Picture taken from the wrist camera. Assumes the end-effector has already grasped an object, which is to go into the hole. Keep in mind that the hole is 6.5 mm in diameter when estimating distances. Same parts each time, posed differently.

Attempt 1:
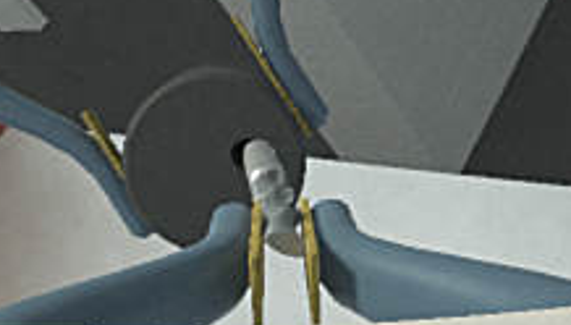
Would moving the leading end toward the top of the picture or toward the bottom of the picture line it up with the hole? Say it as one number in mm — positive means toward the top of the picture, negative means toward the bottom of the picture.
-2.0
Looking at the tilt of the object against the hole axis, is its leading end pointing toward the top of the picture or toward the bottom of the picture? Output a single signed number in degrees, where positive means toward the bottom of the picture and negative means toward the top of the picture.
0
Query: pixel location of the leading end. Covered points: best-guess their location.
(258, 155)
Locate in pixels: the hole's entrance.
(246, 154)
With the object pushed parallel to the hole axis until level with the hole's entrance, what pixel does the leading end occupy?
(259, 144)

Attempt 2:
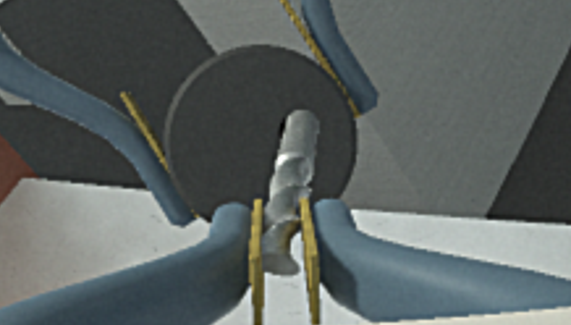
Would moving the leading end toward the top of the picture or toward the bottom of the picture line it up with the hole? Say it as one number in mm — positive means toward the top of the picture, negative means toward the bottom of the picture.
-1.5
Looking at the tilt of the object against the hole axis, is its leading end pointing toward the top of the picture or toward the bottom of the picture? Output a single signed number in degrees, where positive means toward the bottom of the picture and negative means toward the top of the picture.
-12
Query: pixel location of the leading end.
(302, 124)
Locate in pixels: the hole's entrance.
(295, 130)
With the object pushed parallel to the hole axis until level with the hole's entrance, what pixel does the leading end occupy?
(301, 123)

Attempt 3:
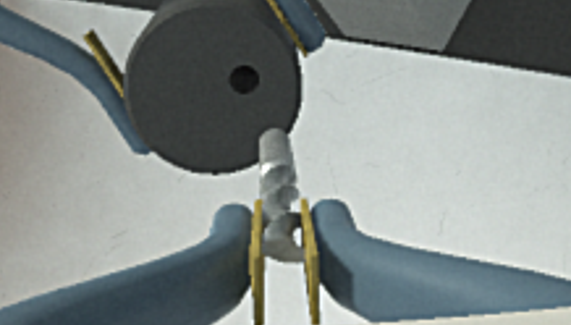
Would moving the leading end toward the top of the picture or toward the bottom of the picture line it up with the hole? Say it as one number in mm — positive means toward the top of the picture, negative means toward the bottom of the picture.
7.4
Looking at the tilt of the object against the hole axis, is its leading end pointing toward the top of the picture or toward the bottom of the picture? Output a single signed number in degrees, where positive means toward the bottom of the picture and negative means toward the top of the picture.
7
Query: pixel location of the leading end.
(275, 143)
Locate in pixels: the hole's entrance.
(244, 80)
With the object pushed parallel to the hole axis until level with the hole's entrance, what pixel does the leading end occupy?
(273, 113)

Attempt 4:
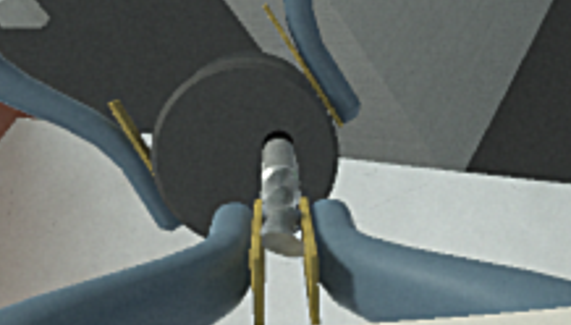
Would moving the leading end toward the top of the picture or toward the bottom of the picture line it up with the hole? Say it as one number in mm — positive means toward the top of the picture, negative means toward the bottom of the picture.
0.0
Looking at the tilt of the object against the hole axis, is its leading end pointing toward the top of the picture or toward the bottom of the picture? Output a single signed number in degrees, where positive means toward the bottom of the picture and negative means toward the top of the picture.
0
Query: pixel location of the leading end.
(278, 154)
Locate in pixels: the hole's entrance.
(278, 145)
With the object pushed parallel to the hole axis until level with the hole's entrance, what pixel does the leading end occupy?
(278, 145)
